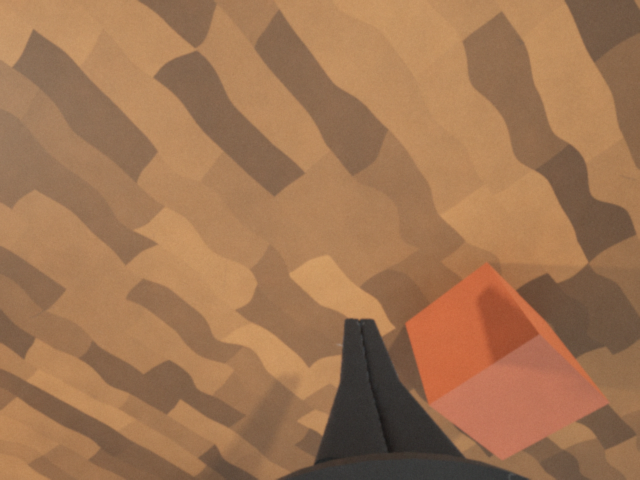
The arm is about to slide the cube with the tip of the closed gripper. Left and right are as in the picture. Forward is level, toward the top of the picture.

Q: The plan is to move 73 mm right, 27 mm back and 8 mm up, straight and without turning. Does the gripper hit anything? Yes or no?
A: Yes

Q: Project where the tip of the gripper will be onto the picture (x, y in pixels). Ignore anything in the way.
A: [590, 408]
